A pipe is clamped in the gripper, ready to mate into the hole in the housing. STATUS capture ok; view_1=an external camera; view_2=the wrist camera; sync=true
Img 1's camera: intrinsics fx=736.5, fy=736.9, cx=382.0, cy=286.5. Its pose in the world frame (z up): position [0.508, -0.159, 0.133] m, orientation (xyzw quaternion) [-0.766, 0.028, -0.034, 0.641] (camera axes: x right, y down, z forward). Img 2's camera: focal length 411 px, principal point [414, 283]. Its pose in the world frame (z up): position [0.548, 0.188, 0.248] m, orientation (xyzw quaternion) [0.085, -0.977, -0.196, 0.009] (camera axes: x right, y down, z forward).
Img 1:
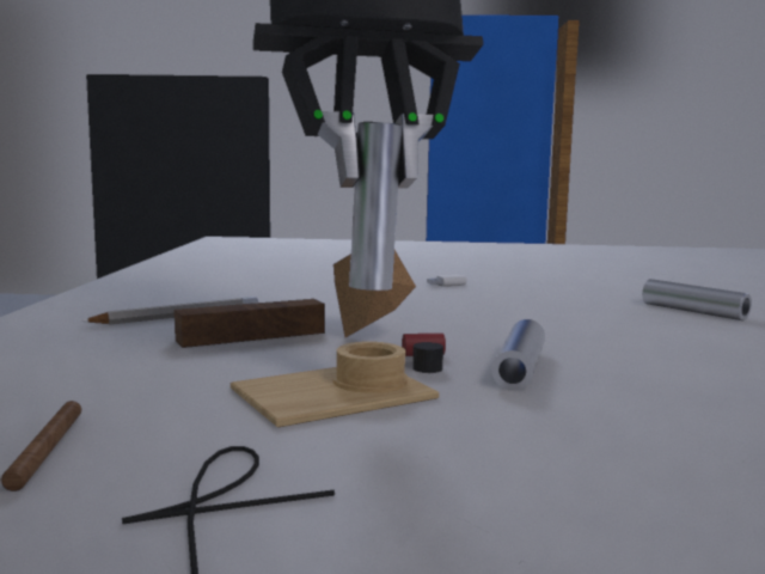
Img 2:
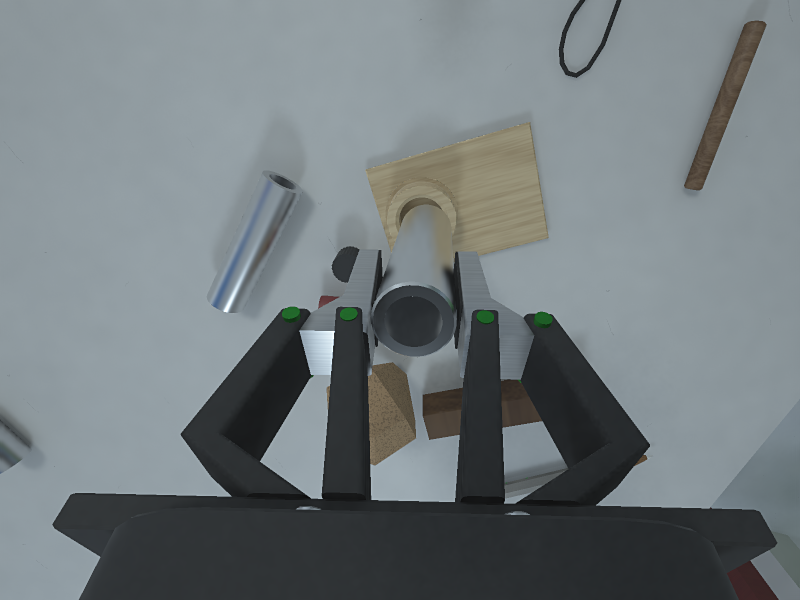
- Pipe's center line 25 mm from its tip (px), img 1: [373, 241]
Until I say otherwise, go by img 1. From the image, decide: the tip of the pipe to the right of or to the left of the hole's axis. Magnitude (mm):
0.6 mm left
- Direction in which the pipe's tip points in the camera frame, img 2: [0.07, -0.41, 0.91]
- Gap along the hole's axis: 36.9 mm
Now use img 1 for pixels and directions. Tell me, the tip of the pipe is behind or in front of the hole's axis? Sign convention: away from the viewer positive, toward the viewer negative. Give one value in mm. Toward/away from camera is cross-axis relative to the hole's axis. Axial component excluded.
-5.5
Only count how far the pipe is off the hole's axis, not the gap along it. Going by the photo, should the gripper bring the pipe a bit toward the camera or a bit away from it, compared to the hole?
A bit away from the camera, 5.5 mm.
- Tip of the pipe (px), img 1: [370, 286]
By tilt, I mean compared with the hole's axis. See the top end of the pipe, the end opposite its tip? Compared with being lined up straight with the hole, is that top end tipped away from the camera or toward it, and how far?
Away from the camera, 2 degrees.
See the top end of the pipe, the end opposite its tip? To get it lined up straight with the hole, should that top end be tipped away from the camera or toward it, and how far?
Toward the camera, 2 degrees.
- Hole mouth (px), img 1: [370, 349]
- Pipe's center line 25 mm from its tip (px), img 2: [423, 247]
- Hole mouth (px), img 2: [421, 221]
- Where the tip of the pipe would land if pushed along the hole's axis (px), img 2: [425, 211]
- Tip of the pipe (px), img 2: [426, 229]
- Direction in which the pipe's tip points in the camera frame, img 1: [-0.06, 0.99, 0.14]
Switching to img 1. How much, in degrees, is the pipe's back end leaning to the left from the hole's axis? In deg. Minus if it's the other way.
-2
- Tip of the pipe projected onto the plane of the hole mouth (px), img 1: [369, 352]
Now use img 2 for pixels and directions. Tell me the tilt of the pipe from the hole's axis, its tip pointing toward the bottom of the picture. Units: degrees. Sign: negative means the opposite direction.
-1
